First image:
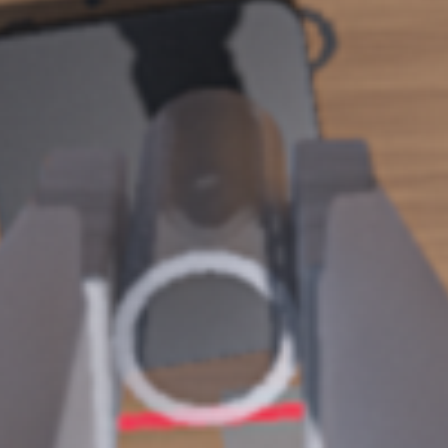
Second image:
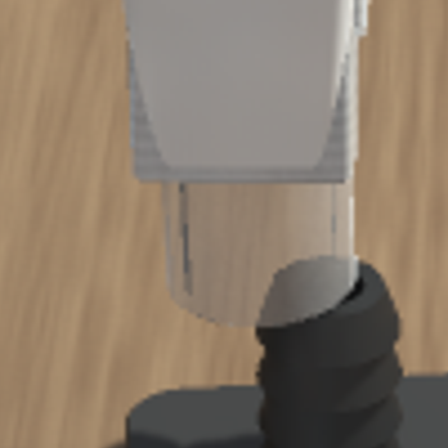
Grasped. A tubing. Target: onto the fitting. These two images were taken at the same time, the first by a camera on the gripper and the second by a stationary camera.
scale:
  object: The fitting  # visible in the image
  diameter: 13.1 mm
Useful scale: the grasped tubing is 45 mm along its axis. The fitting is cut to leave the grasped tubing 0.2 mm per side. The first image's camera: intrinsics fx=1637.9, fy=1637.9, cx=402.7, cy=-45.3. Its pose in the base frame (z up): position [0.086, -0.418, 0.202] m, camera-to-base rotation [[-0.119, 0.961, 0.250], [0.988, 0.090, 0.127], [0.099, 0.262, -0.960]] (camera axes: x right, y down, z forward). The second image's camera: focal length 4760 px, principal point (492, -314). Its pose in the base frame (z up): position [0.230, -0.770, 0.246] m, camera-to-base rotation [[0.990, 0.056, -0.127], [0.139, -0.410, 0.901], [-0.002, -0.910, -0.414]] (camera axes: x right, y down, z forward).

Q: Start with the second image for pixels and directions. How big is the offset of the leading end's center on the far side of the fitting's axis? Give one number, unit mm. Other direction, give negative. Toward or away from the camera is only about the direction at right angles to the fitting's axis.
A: +1
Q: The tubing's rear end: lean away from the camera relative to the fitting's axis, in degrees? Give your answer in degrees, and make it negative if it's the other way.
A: +0.1
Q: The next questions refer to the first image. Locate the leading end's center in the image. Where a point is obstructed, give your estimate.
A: (213, 157)
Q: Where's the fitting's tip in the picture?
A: (210, 203)
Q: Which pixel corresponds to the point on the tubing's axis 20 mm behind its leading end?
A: (211, 226)
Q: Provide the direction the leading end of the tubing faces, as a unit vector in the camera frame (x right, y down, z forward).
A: [-0.10, -0.24, 0.96]
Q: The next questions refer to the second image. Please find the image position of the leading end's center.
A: (261, 279)
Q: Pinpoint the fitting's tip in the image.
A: (327, 286)
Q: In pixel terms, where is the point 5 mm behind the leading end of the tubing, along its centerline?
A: (259, 230)
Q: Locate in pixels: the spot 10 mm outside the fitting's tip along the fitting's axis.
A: (326, 188)
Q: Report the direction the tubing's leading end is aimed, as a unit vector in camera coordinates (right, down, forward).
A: [0.02, 0.91, 0.41]
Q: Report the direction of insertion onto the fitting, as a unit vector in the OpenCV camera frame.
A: [0.00, 0.91, 0.41]
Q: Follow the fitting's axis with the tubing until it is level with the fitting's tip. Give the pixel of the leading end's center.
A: (261, 282)
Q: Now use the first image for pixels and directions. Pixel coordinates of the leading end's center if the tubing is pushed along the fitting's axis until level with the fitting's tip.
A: (213, 156)
